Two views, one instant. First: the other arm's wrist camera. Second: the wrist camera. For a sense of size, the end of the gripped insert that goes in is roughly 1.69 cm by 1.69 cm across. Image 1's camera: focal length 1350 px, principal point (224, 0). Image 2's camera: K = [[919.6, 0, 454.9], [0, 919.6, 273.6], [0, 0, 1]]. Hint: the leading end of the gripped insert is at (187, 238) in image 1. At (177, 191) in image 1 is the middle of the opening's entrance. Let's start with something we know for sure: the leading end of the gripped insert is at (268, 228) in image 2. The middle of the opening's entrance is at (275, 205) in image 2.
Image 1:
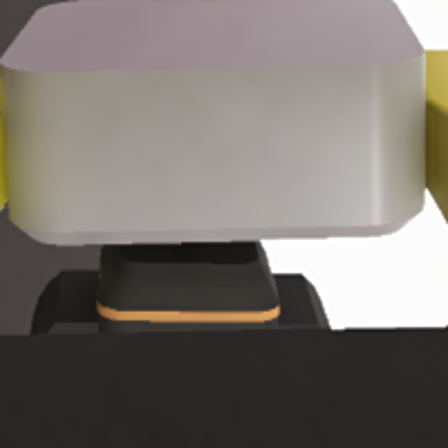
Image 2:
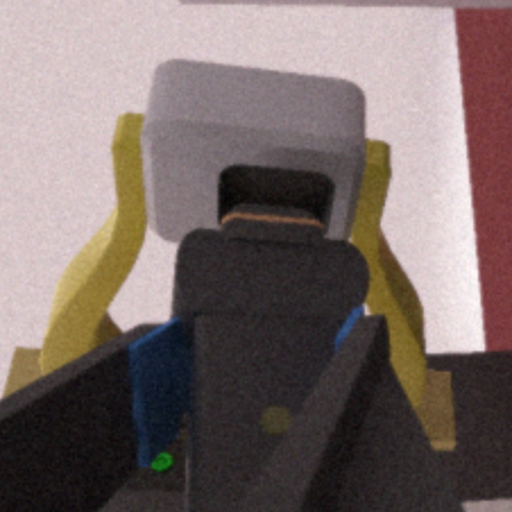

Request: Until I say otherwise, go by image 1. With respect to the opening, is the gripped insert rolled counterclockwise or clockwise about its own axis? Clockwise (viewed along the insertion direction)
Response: Clockwise
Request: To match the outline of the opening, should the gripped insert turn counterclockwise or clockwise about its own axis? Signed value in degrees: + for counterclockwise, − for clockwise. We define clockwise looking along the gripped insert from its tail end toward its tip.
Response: +4
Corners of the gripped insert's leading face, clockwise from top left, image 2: (234, 202), (311, 209), (299, 253), (227, 247)
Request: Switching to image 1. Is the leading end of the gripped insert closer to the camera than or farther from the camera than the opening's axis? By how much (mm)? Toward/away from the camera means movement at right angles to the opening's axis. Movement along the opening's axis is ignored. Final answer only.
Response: Closer, 1.6 mm
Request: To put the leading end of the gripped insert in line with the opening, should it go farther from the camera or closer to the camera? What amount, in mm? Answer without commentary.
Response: Farther, 1.6 mm
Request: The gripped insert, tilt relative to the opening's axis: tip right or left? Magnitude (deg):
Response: Right, 4°
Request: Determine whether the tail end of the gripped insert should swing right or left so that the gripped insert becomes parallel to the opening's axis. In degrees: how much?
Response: Right, 4°
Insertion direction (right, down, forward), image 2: [-0.06, -0.82, 0.58]
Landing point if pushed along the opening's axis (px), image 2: (269, 210)
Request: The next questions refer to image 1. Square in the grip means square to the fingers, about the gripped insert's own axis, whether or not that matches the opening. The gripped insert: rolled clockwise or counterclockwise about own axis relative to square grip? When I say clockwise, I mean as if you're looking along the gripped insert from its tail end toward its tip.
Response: Clockwise
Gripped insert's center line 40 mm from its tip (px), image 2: (270, 436)
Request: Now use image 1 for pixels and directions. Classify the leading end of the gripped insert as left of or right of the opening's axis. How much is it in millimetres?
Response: Right, 0.8 mm
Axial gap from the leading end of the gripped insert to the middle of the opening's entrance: 4.3 mm
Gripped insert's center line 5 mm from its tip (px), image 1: (186, 286)
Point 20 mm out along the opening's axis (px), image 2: (268, 298)
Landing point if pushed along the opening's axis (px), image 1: (186, 195)
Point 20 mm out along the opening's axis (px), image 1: (184, 381)
